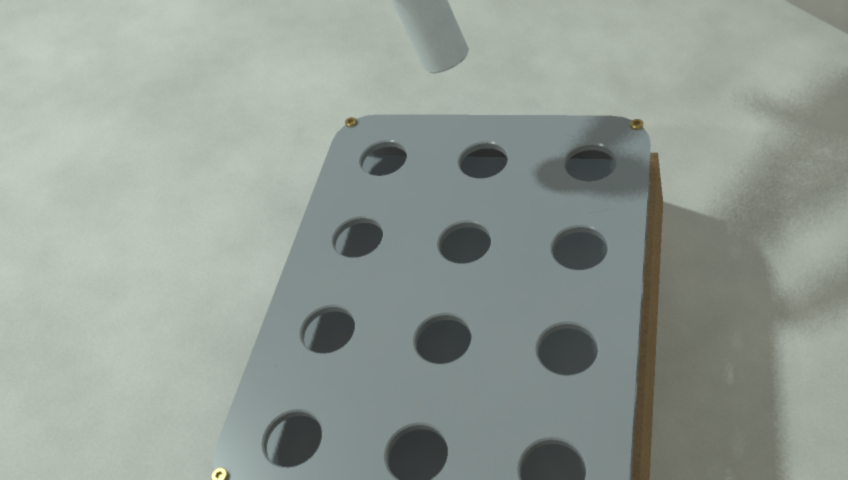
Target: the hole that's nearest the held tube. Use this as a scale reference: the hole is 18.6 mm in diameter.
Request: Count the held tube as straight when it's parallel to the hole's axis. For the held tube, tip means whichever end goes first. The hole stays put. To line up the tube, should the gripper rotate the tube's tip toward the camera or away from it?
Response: Rotate the tip 15° away from the camera.
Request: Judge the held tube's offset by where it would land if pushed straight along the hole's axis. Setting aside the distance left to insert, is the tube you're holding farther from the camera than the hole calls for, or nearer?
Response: Farther
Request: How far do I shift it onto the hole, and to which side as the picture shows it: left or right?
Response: 6 mm to the right
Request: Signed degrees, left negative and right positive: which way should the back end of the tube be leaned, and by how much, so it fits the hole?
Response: +12°
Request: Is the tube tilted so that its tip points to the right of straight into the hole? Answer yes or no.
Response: yes
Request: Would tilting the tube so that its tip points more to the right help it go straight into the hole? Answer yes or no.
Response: no
